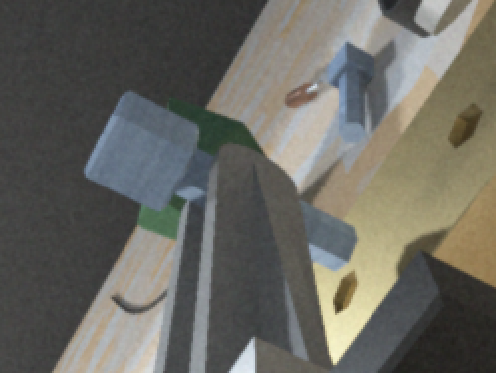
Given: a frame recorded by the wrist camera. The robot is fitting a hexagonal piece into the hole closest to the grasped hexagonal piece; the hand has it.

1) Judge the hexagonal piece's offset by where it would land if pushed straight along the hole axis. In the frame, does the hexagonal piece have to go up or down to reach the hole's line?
It has to go down in the frame.
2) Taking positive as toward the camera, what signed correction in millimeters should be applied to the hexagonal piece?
-13.3 mm
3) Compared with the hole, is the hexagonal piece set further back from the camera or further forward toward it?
Further forward
